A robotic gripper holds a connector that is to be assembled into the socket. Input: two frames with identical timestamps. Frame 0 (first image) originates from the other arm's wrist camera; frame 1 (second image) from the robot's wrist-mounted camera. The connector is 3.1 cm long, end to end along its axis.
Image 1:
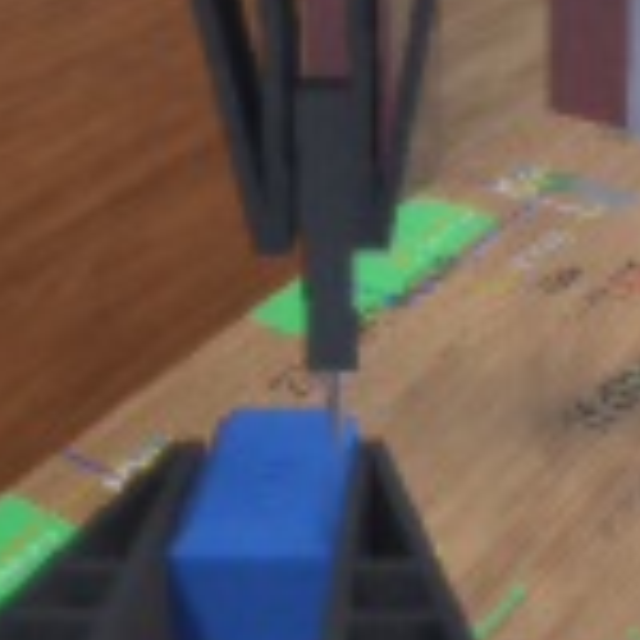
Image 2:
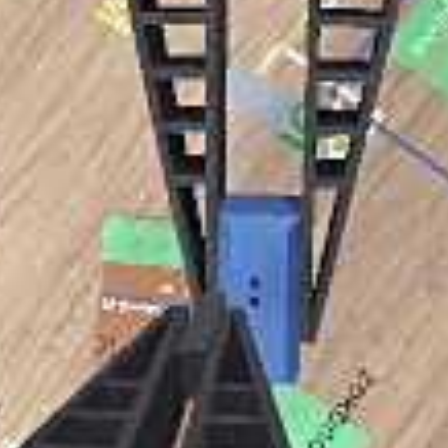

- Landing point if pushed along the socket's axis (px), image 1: (335, 468)
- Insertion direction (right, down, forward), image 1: [0.00, 0.91, 0.41]
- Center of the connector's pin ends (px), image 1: (334, 433)
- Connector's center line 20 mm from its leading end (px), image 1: (326, 215)
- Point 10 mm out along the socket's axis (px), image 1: (267, 363)
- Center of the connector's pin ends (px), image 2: (219, 299)
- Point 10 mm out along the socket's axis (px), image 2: (249, 315)
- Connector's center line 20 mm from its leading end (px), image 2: (205, 344)
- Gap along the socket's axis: 3.3 mm
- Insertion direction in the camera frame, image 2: [0.00, -0.39, 0.92]
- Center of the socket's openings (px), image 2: (254, 293)
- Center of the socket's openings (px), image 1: (272, 468)

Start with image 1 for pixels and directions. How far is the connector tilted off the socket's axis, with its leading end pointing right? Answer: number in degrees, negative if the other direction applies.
0.7
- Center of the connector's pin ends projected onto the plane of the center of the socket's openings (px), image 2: (221, 292)

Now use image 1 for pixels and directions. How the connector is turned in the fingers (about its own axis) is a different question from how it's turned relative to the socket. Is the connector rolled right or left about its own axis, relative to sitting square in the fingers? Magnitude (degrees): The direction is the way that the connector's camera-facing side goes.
Can't tell exactly from this view: somewhere between 2.0° left and 35.0° right. A closer look or another angle would help.

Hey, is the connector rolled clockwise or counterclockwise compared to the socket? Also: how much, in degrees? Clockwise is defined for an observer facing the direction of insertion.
Can't tell exactly from this view: somewhere between 7.0° clockwise and 30.0° counterclockwise. A closer look or another angle would help.

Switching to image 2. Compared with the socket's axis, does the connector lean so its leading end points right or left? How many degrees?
0.2° left

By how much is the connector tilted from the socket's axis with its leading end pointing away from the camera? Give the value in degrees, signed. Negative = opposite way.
1.4
